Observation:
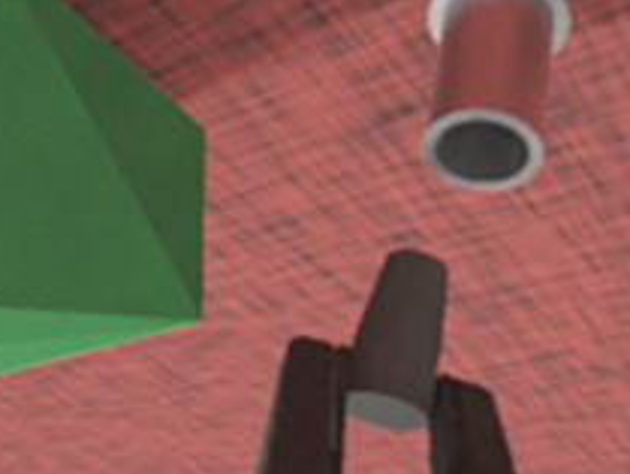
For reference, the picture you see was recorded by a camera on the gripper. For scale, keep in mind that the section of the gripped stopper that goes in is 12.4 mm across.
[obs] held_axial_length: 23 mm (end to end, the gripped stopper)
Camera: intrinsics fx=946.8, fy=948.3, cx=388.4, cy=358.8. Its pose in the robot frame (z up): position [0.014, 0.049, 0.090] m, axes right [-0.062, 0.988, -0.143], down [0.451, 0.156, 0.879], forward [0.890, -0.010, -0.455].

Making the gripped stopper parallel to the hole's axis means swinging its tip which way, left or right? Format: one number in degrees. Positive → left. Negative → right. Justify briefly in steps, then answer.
Tip at [417, 266]
20 mm back along its center line: [386, 391]
If it were straight, that would be at [398, 389]
The difference has a component of 11.9 px left
At about 7.34 px/mm, that's 11.9 / 7.34 = 1.6 mm
Its tail end leans asin(1.6 / 20) = 5° that way, so its tip points right
So: 5
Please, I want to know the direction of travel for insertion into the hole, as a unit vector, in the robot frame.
[0.00, 0.00, -1.00]
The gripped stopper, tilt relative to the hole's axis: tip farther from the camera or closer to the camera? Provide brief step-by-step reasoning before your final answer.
Tip at [417, 266]
20 mm back along its center line: [386, 391]
If it were straight, that would be at [398, 389]
The difference has a component of 4.4 px farther from the camera
At about 3.14 px/mm, that's 4.4 / 3.14 = 1.4 mm
Its tail end leans asin(1.4 / 20) = 4° that way, so its tip points closer to the camera
So: Closer
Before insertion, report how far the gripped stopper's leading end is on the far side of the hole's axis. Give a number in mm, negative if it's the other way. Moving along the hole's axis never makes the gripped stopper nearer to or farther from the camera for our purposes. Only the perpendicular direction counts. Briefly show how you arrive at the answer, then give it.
Tip at [417, 266], hole at [482, 152]
Gap along the axis ≈ 8.3 mm
Pushed straight in, it lands at [424, 219]
Its miss has a component of 73.9 px farther from the camera
Scale that way ≈ 4.42 px/mm
Offset = 73.9 / 4.42 = 16.7 mm
So: 16.7
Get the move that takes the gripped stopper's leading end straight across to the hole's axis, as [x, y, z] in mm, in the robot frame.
[-17.0, 6.1, 0.0]
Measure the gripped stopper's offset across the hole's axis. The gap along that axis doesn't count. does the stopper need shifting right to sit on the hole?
yes
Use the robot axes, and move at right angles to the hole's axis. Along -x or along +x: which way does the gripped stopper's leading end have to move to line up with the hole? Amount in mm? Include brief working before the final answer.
Move right ≈ 6.7 mm, along [-0.03, 1.00, 0.00]
Move farther from the camera ≈ -16.7 mm, along [1.00, 0.03, 0.00]
x: 6.7 × -0.03 + -16.7 × 1.0 = -16.9 mm
So: -x, 16.9 mm
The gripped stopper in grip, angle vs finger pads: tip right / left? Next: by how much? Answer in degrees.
Right, 3 degrees
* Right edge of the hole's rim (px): [529, 159]
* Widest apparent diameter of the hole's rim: 96 px
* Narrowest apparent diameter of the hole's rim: 63 px
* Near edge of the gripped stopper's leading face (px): [418, 249]
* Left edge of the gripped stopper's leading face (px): [384, 259]
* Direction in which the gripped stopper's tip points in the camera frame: [0.22, -0.89, 0.39]
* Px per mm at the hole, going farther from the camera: 5.0
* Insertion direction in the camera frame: [0.14, -0.88, 0.46]
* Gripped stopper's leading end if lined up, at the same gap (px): [475, 202]
